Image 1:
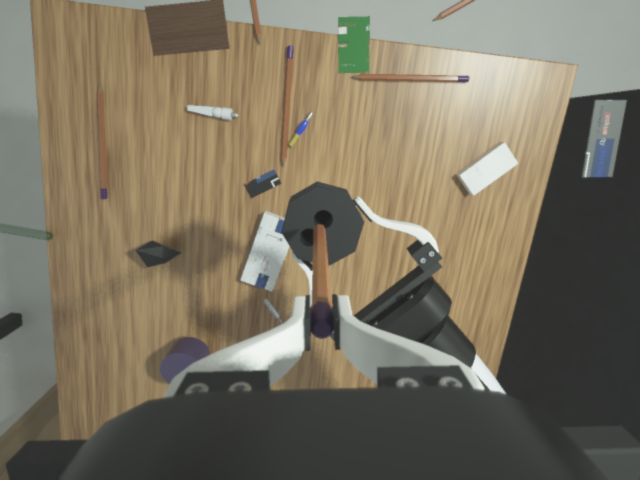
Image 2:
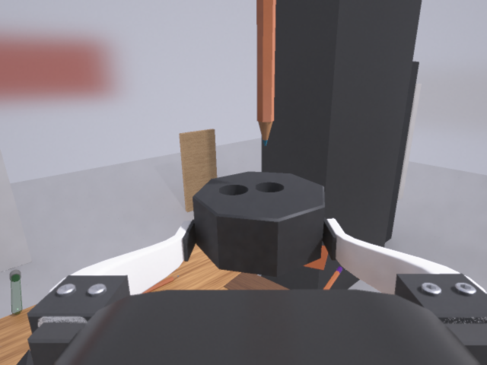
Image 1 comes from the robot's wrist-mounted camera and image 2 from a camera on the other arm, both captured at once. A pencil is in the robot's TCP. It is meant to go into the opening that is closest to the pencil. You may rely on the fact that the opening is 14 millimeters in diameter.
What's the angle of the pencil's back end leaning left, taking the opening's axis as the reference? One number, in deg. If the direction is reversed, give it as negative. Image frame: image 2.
0
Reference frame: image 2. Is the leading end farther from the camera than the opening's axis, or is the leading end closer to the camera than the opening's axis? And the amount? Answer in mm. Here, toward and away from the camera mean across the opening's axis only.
2 mm farther
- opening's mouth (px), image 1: x=323, y=219
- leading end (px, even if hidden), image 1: x=319, y=225
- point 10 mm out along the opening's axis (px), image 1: x=323, y=222
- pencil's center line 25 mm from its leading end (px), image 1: x=319, y=234
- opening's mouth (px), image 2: x=269, y=187
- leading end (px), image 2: x=265, y=145
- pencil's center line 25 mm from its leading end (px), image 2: x=265, y=88
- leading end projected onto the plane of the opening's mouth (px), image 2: x=264, y=185
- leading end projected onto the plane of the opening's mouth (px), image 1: x=319, y=219
